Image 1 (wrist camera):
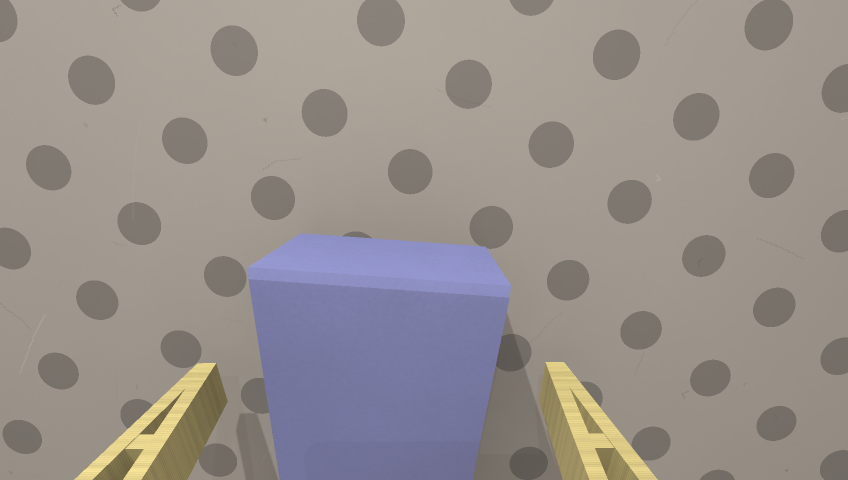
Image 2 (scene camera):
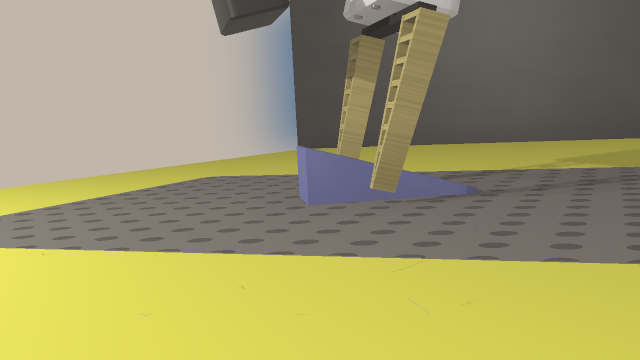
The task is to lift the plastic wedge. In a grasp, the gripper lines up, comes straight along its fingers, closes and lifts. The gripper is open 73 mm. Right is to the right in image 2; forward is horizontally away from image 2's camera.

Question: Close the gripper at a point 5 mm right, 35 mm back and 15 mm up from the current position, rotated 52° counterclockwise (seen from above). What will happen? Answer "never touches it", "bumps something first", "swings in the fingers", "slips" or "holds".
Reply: bumps something first
